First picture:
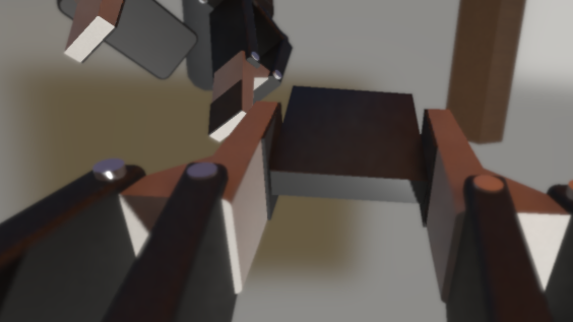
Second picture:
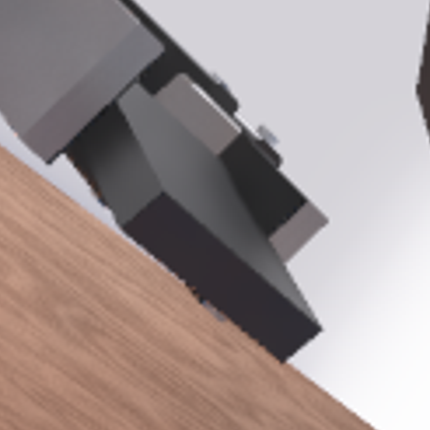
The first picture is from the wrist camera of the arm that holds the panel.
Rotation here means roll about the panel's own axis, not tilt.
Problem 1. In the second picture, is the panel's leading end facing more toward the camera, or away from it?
toward

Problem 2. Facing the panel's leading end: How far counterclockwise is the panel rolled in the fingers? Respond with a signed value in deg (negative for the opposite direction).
2

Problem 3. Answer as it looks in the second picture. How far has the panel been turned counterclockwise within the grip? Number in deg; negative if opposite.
2

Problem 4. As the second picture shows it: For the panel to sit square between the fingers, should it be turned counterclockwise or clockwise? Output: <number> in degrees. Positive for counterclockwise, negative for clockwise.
-2

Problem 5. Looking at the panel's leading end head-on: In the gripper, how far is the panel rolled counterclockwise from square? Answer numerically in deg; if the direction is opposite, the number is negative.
2
